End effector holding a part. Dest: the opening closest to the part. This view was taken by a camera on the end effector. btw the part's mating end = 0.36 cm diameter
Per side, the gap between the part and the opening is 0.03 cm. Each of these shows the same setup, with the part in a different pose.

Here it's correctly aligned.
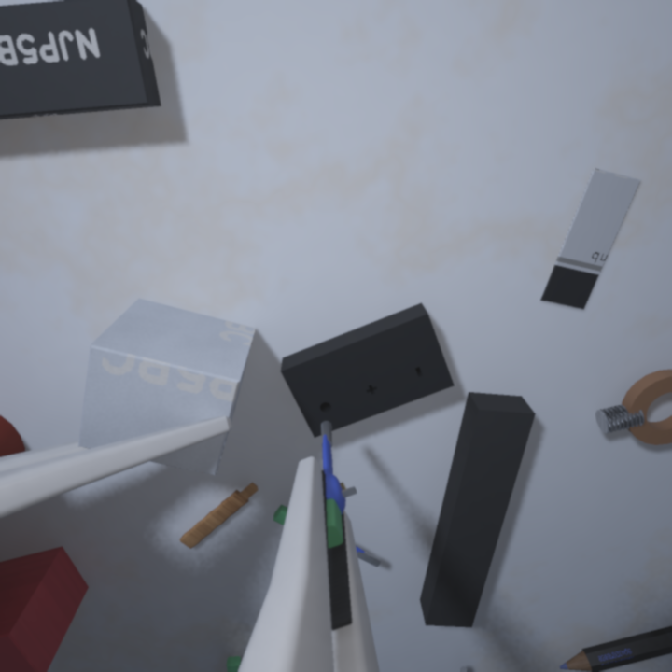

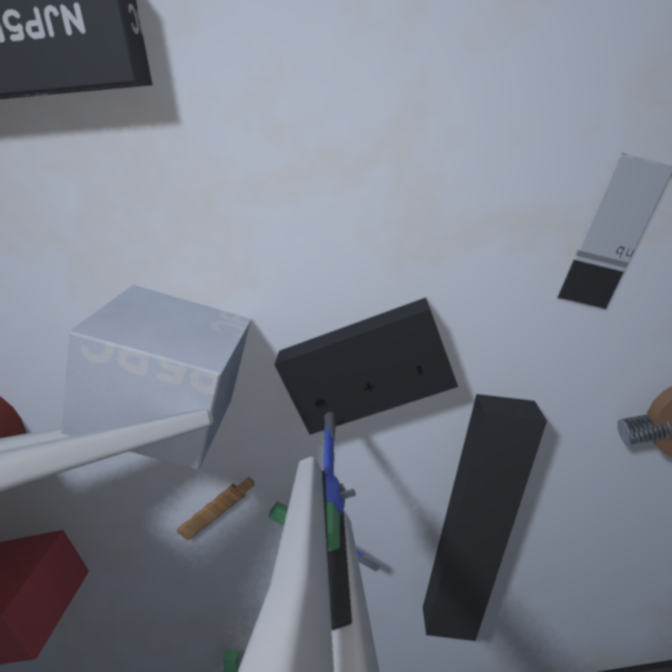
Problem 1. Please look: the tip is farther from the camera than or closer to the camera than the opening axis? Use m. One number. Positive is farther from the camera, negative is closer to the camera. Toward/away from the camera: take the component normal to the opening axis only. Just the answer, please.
0.001
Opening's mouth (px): [321, 403]

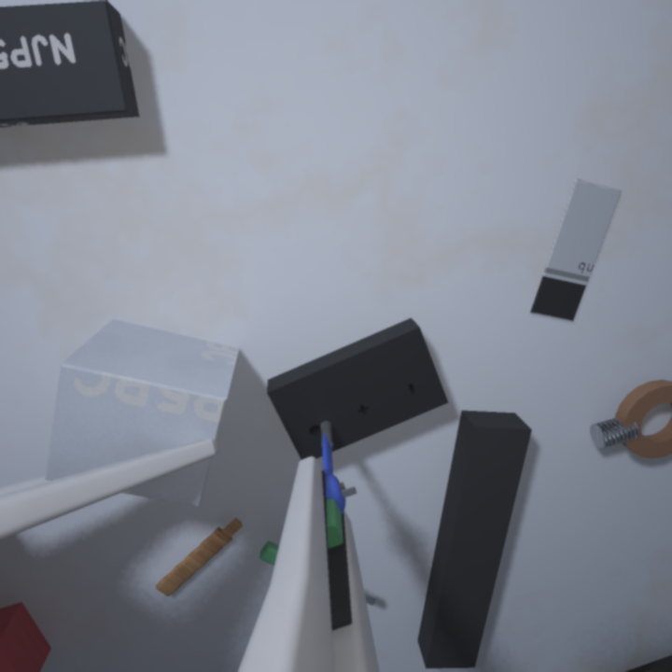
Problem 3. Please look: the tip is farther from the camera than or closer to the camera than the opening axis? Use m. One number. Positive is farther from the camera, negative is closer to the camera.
-0.001
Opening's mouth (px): [315, 430]

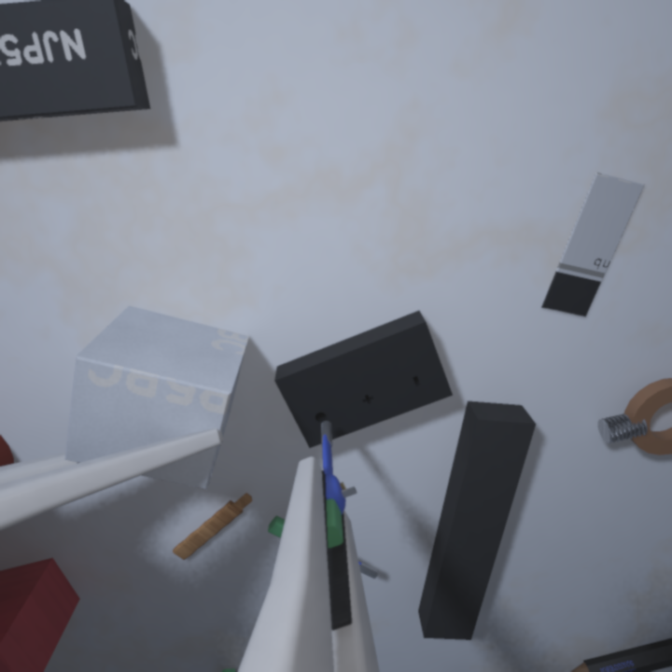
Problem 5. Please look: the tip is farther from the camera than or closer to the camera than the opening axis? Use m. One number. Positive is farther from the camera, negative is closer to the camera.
-0.001
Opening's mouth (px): [320, 417]

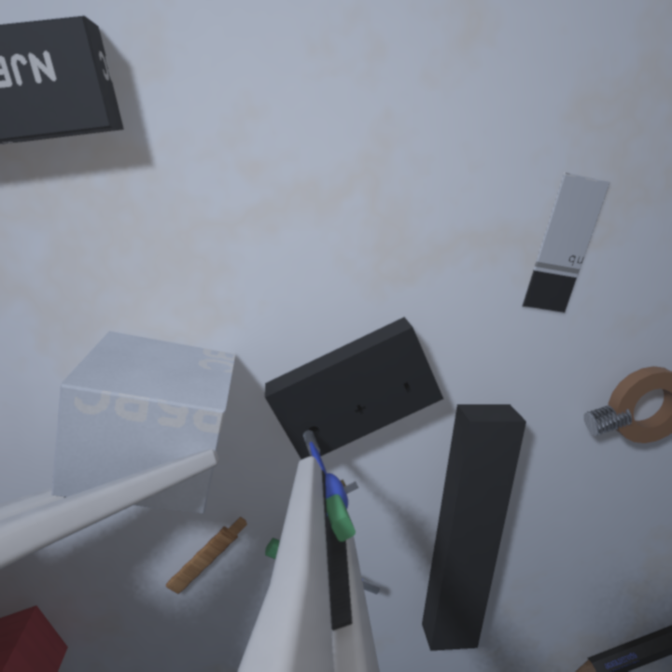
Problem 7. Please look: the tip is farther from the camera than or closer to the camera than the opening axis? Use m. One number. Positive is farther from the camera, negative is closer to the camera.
-0.001
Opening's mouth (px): [313, 431]

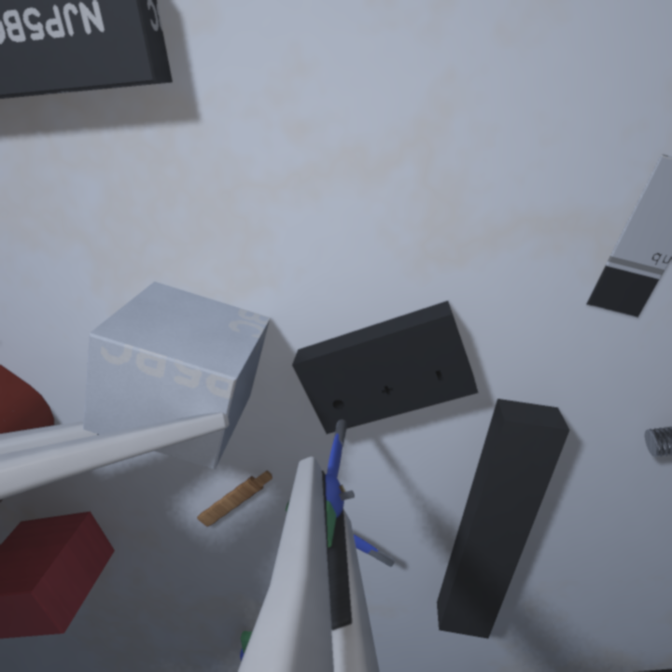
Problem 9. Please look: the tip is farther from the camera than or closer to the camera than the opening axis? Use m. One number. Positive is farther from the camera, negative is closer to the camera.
0.004
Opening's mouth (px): [338, 404]

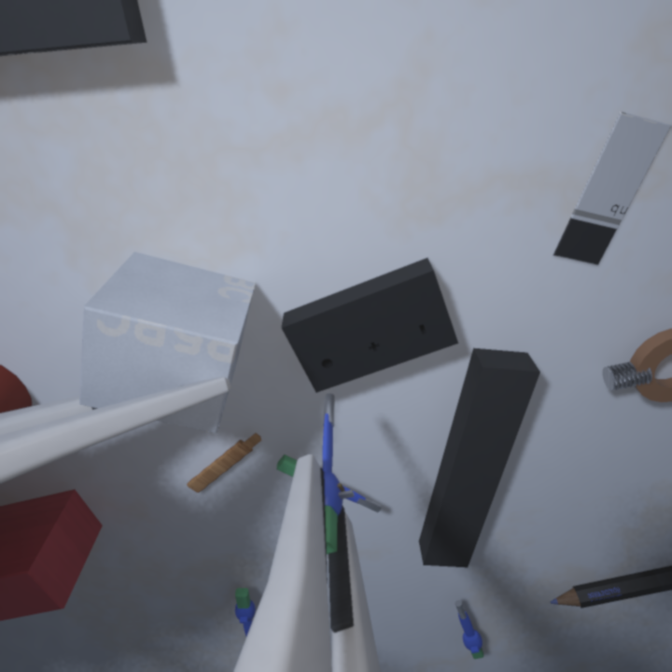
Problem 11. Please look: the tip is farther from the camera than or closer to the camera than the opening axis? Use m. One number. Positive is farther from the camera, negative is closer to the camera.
0.001
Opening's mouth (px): [327, 363]

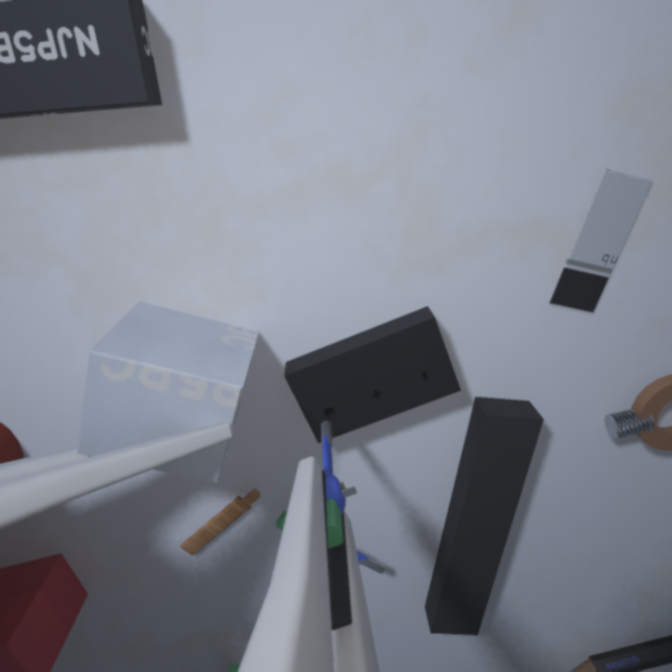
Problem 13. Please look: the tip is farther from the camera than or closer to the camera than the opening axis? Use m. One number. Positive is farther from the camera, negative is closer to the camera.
0.000
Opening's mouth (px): [329, 412]
